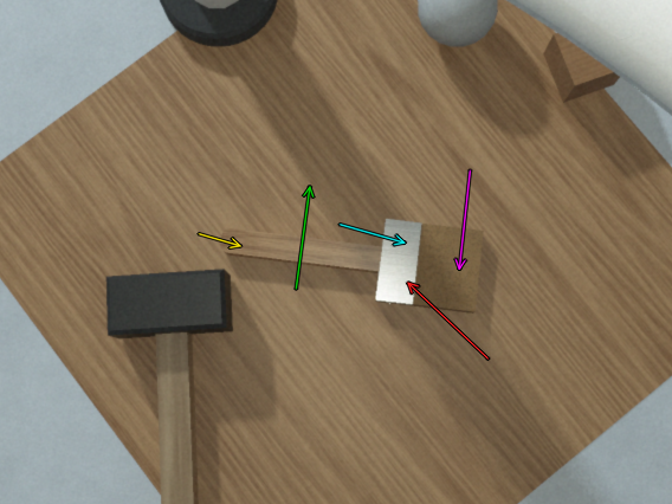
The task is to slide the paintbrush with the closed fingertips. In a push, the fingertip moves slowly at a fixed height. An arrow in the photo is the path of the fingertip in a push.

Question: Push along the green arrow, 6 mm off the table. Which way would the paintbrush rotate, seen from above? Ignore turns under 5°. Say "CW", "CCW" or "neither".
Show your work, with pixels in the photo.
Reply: The push goes from (296, 288) to (309, 187).
In the photo, it goes mostly up.
The center of mass is at (382, 260).
The push's line passes left of the center of mass.
Pushing up, left of the center of mass, turns it clockwise.
Answer: CW
